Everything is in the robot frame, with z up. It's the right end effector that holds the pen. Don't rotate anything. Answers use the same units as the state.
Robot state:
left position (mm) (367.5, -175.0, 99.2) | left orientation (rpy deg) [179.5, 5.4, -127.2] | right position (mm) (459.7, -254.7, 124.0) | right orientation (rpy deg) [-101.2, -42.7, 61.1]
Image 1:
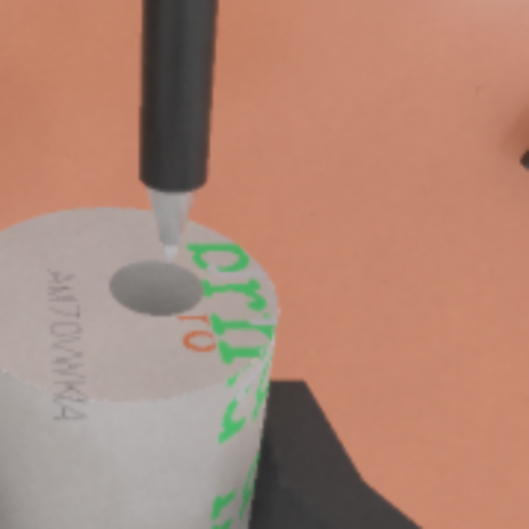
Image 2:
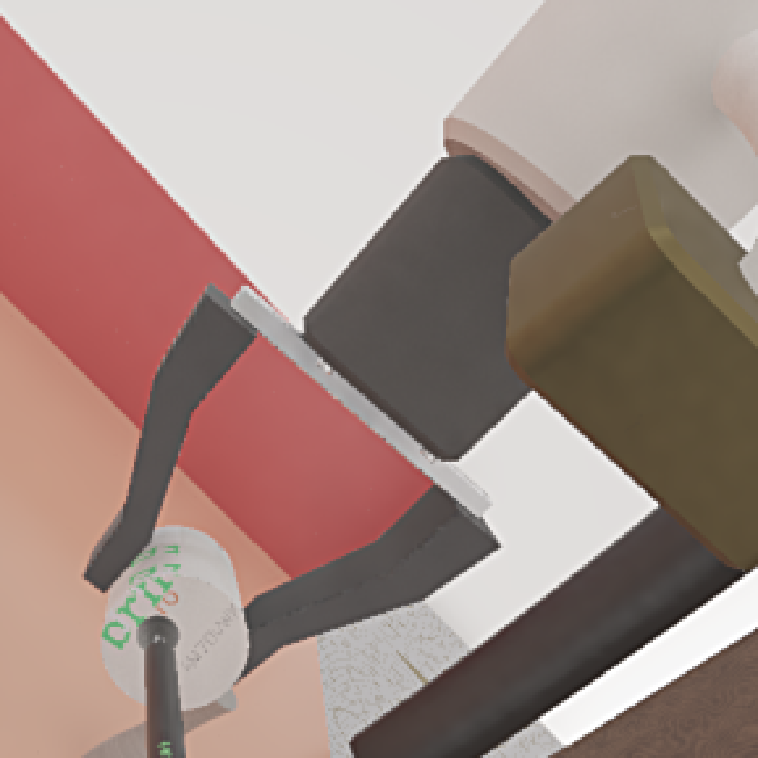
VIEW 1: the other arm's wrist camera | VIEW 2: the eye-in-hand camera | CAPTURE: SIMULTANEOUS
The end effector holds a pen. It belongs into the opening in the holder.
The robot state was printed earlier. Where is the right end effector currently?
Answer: (459.7, -254.7, 124.0)
